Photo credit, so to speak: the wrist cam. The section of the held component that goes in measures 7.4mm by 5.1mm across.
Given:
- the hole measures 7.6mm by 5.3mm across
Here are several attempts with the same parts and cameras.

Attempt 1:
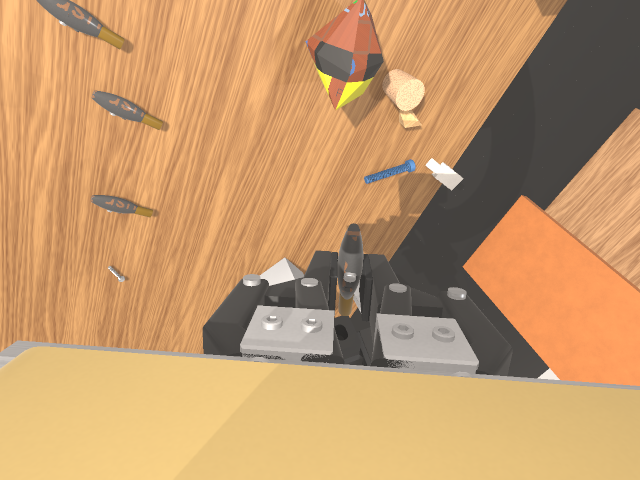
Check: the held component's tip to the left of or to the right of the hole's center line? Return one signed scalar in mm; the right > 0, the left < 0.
0.6
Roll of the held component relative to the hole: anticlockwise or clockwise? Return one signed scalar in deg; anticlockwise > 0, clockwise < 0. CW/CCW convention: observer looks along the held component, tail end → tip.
-24
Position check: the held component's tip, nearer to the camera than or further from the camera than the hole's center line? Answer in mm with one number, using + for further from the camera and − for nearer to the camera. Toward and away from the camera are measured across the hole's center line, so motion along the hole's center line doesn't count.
-1.1
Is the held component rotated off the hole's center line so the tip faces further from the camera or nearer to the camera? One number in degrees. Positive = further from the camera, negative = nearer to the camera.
0
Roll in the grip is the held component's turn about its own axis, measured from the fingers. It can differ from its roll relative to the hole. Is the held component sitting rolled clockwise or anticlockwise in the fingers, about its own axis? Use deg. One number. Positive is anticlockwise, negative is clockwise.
0
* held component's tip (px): [345, 308]
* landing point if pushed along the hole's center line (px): [341, 334]
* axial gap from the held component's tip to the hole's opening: 21.7 mm

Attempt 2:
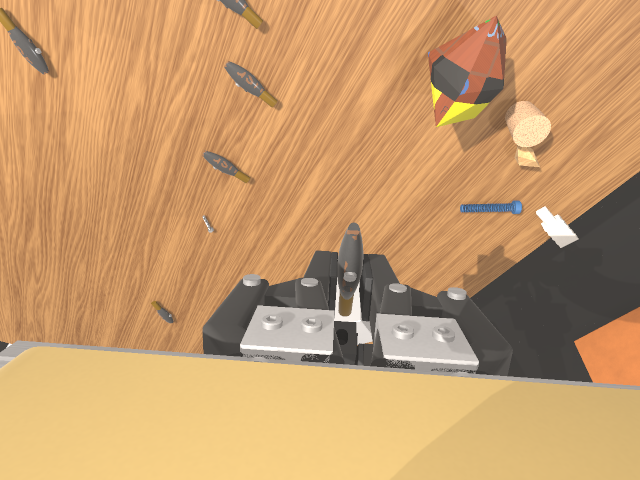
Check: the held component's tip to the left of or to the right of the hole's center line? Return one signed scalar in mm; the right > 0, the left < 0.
0.0
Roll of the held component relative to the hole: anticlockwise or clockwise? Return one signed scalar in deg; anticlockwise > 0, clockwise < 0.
0
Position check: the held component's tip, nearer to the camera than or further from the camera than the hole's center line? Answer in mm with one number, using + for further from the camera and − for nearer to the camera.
0.0
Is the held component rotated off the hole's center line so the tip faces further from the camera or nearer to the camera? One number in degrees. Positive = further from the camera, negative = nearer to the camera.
0
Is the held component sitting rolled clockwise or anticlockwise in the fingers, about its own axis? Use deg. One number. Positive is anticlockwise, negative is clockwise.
0
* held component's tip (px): [344, 308]
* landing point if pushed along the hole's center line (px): [341, 336]
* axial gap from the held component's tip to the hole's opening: 22.7 mm

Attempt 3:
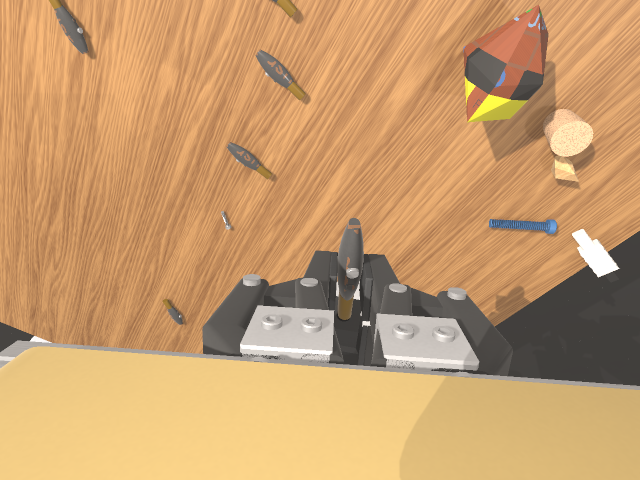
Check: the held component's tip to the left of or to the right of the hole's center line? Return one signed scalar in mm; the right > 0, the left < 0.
0.0
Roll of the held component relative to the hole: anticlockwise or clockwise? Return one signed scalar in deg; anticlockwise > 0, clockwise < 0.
12
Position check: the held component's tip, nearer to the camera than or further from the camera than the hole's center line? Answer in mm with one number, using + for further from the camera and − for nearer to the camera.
0.0
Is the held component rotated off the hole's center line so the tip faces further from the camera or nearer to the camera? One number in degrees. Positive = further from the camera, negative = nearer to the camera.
0
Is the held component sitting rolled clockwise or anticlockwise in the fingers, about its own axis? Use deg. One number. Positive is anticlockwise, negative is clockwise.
6
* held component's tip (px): [344, 312]
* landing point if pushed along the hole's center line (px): [344, 313]
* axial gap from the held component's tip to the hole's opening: 0.6 mm

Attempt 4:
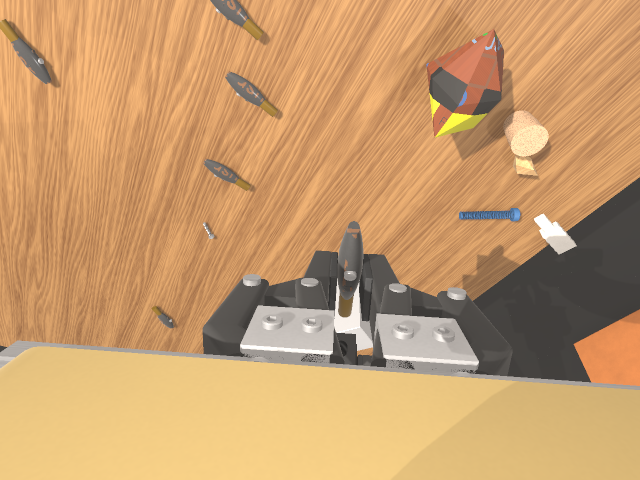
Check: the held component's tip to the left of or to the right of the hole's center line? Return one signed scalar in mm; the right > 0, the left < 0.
-0.3
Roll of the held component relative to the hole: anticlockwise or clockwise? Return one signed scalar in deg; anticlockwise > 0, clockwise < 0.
0
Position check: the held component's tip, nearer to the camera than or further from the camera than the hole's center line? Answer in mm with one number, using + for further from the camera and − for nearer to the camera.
2.1
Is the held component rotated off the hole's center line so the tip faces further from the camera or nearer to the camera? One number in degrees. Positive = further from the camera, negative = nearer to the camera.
-1
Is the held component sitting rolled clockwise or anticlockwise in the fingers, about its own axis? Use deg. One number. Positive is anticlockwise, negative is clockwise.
0
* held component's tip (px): [344, 309]
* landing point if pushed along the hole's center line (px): [340, 344]
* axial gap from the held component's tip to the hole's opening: 28.4 mm

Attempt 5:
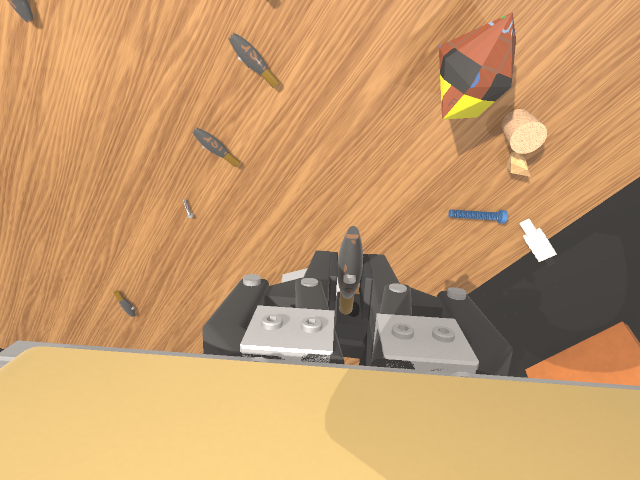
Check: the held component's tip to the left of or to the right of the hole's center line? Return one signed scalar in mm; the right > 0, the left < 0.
-2.8
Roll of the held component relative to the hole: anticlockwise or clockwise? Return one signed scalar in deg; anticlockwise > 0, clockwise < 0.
0
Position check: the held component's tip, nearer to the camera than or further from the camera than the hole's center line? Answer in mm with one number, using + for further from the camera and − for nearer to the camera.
-2.2
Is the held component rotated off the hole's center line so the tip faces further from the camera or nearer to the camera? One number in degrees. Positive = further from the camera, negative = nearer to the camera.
8
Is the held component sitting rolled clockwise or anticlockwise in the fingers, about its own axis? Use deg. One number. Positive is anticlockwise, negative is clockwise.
0
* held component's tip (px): [345, 306]
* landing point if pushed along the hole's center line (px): [344, 310]
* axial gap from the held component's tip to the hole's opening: 3.0 mm

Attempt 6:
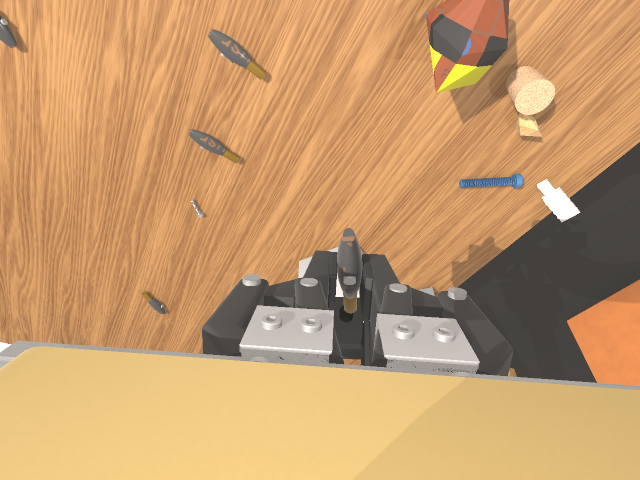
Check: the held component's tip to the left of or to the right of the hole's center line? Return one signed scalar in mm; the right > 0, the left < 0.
1.3
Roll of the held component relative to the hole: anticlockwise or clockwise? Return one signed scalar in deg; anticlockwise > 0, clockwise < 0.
0
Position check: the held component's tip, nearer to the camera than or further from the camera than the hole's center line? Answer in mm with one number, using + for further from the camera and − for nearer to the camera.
1.7
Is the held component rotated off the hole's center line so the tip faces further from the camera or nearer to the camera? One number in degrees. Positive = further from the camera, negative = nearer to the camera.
4
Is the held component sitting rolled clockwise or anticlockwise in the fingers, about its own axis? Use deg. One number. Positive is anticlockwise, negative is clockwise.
2
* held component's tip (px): [350, 305]
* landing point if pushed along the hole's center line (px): [349, 310]
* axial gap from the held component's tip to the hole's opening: 4.1 mm

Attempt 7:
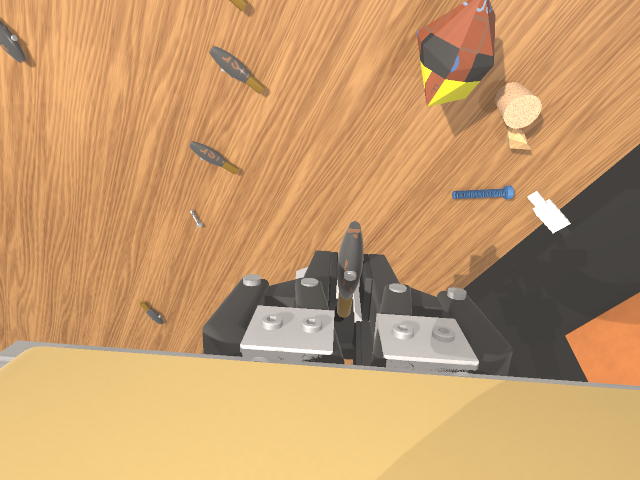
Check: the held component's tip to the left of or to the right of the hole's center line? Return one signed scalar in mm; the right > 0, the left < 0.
2.0
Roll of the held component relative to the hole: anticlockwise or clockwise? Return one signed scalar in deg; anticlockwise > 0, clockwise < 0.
-2
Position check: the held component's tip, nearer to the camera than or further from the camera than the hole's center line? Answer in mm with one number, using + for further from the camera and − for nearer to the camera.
-4.0
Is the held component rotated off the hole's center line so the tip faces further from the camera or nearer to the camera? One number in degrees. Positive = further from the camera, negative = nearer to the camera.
-1
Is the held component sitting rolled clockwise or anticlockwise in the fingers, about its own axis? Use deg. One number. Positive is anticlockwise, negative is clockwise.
0
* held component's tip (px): [343, 309]
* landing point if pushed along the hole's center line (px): [342, 322]
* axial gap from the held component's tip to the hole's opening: 10.0 mm

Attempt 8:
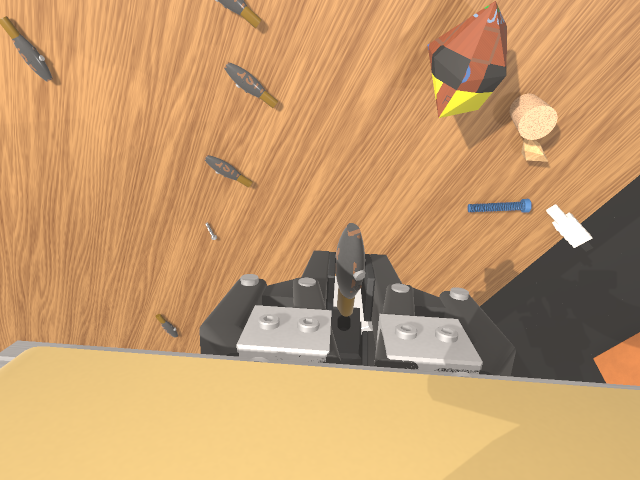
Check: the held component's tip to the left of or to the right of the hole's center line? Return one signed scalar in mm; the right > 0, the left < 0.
0.1
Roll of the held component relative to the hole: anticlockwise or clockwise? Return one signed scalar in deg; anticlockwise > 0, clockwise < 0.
29
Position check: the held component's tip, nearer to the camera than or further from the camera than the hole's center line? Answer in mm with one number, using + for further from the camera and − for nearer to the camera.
0.1
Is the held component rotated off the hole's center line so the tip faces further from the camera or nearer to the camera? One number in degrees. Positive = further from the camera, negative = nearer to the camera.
3
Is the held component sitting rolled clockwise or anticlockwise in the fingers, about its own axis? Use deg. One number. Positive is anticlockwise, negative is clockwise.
29
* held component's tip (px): [344, 308]
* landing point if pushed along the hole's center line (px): [344, 322]
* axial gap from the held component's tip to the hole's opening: 9.7 mm
